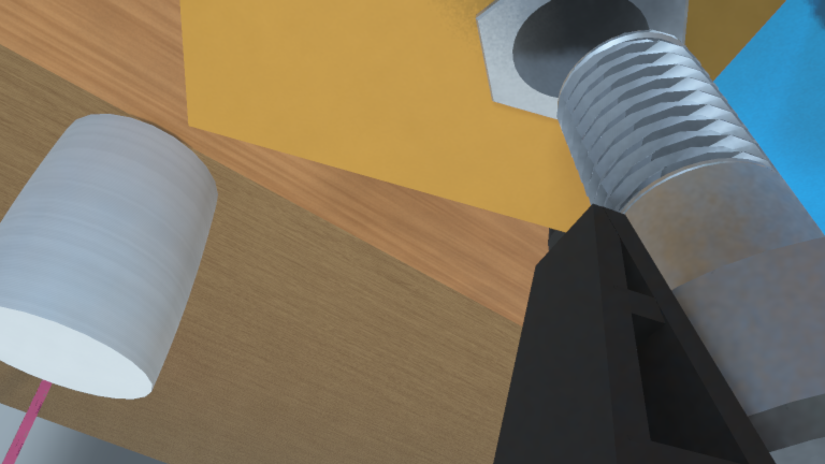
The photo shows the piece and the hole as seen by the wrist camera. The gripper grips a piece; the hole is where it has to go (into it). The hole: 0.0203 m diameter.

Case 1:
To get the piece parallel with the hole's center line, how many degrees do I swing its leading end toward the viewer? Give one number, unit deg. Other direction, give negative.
9
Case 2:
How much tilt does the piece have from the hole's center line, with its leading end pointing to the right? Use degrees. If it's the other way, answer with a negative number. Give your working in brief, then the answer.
Leading end at [622, 90]
50 mm back along its center line: [763, 352]
If it were straight, that would be at [615, 390]
The difference has a component of 138.2 px to the right
At about 10.6 px/mm, that's 138.2 / 10.6 = 13.0 mm
Its back end leans asin(13.0 / 50) = 15° that way, so its leading end points to the left
=> -15
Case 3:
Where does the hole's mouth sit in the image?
[578, 49]
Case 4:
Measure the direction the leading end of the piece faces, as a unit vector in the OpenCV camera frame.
[0.04, -0.75, 0.66]
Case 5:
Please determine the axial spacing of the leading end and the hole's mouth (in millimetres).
8.3
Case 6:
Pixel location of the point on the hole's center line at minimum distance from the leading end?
[575, 85]
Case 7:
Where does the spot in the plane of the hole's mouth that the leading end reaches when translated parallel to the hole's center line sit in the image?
[623, 54]
